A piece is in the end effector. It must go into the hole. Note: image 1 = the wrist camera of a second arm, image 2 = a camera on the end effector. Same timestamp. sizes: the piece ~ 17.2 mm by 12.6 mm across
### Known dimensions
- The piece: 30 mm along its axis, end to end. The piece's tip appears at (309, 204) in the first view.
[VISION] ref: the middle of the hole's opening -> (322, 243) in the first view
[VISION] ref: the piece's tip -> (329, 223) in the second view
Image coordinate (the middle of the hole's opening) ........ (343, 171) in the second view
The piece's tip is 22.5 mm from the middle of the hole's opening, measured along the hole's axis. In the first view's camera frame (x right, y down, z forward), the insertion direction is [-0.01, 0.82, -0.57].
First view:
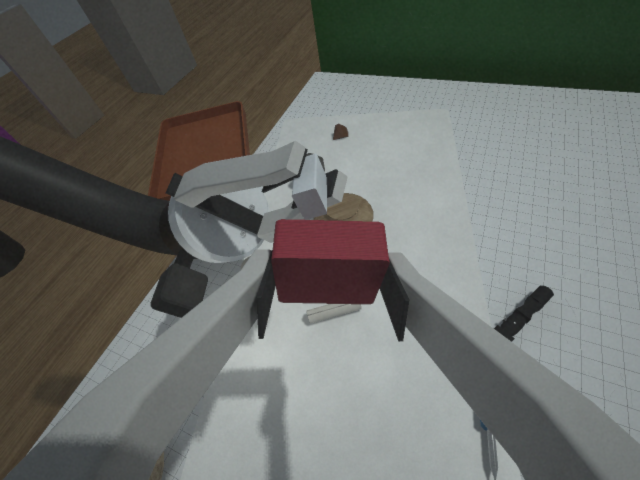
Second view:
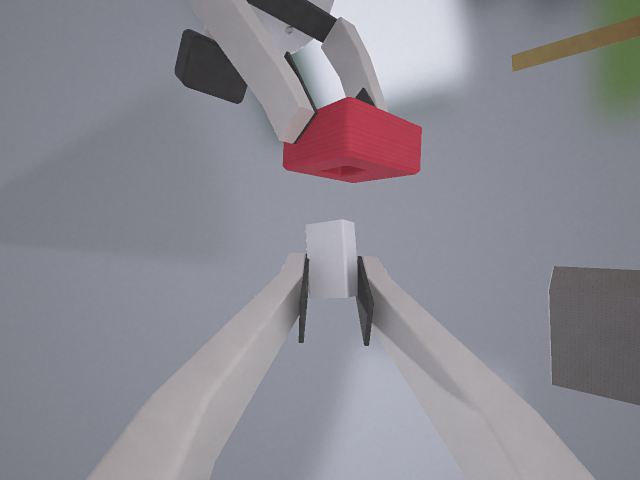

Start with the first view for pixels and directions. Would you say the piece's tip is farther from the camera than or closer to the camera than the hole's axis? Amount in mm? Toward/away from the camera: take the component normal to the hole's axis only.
0 mm
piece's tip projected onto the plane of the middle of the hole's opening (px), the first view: (308, 242)
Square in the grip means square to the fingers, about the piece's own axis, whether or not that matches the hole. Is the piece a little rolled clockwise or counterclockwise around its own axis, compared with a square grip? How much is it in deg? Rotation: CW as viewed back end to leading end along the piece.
counterclockwise, 28.7 degrees
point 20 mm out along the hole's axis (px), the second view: (341, 218)
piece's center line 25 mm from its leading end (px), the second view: (333, 284)
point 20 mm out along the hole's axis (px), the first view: (322, 209)
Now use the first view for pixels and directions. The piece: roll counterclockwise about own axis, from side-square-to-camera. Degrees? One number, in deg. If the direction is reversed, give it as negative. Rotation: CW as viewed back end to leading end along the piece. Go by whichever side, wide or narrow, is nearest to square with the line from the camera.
-23.1
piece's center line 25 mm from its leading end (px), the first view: (311, 174)
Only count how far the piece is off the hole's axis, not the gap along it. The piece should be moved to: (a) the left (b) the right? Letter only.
b
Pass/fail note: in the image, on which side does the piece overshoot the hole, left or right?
Left
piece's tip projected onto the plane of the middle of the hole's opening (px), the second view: (332, 169)
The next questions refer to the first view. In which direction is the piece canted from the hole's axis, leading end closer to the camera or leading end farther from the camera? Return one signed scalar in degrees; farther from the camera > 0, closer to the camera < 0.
-8.8
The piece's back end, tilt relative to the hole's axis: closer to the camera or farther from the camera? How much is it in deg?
farther, 8.8 degrees
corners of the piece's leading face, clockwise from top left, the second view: (304, 224), (342, 219), (355, 222), (318, 227)
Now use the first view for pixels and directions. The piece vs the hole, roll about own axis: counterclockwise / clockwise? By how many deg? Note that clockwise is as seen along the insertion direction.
clockwise, 22.0 degrees
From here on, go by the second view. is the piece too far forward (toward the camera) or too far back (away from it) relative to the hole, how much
too far forward, 4 mm
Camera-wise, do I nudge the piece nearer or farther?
farther
